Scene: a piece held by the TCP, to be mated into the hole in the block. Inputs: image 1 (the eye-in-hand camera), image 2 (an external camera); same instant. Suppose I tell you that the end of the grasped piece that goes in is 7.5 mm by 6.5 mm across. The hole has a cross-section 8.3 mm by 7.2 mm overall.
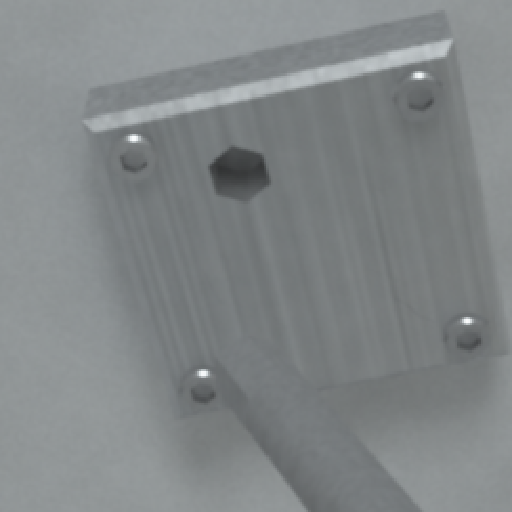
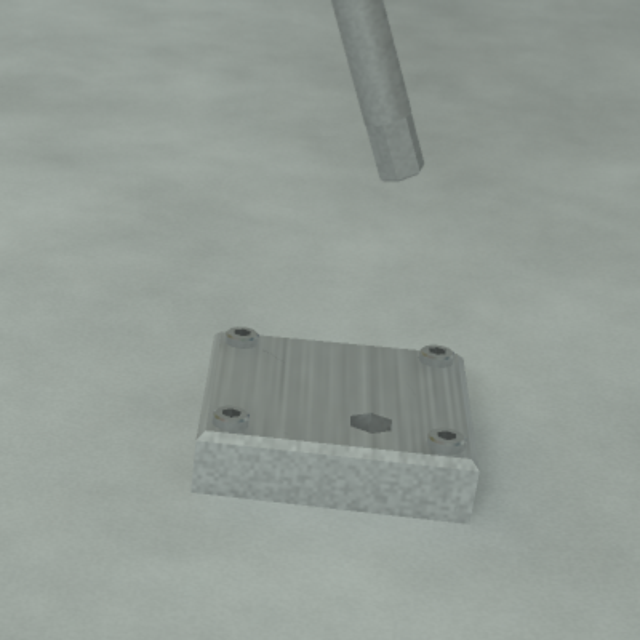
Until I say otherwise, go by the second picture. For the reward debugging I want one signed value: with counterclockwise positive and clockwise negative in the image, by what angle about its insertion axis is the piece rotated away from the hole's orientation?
-13°

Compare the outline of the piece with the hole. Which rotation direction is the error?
Clockwise

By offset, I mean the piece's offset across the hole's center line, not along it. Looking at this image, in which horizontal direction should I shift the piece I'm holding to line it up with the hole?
To the right.

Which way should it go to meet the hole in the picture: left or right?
Right

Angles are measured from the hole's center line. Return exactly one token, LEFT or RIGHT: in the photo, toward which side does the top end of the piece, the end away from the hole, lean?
LEFT

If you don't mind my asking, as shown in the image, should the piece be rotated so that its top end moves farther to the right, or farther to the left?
Its top end should move 21° farther to the right.
